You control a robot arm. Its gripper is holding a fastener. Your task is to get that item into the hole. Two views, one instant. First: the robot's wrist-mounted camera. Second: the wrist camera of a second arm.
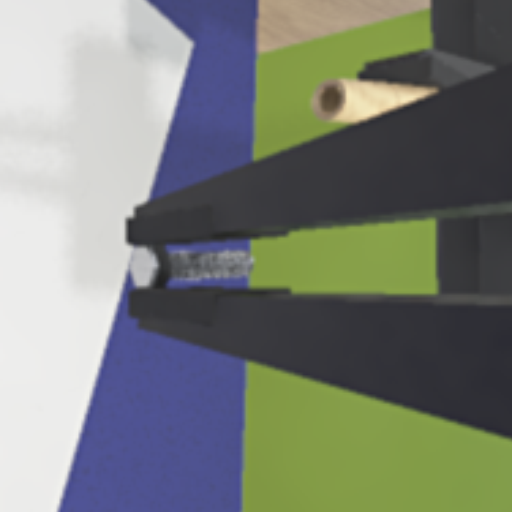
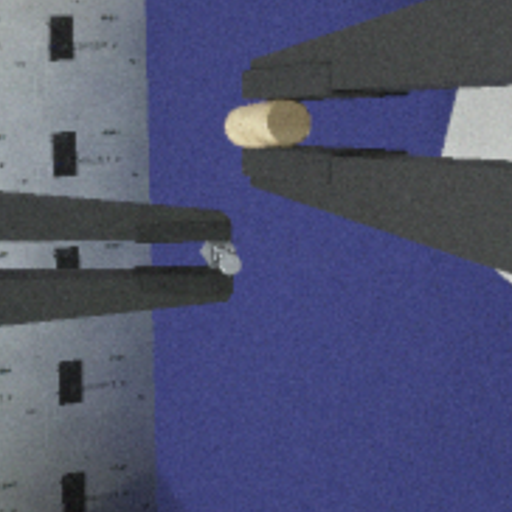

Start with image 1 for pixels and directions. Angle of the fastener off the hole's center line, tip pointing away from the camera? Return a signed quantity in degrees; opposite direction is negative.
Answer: -3

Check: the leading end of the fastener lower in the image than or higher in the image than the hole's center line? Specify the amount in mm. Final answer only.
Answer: 38.1 mm lower

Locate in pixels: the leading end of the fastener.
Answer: (245,263)

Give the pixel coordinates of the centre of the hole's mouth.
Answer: (328,99)

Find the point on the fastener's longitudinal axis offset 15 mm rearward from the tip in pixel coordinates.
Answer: (189,265)

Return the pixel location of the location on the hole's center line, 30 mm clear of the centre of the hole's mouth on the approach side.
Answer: (230,91)

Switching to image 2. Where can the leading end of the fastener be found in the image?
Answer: (230,264)

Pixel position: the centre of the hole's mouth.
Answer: (245,126)

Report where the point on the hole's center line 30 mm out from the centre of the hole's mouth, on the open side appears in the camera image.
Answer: (221,128)

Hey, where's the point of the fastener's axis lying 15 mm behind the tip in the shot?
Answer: (223,256)

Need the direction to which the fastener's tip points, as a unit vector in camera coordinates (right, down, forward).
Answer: [-0.01, -0.03, -1.00]

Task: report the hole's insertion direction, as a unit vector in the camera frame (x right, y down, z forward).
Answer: [0.05, -0.03, -1.00]

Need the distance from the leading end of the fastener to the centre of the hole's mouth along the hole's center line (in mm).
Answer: 26.1

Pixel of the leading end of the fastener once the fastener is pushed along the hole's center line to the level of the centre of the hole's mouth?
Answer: (253,282)

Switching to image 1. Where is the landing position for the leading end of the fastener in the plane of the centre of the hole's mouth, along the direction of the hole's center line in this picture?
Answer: (329,260)

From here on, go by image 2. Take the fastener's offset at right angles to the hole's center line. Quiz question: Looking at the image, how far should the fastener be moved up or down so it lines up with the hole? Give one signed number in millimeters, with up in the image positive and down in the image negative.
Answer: +38.3 mm

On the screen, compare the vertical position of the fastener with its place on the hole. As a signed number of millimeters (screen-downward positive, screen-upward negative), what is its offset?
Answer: +38.3 mm
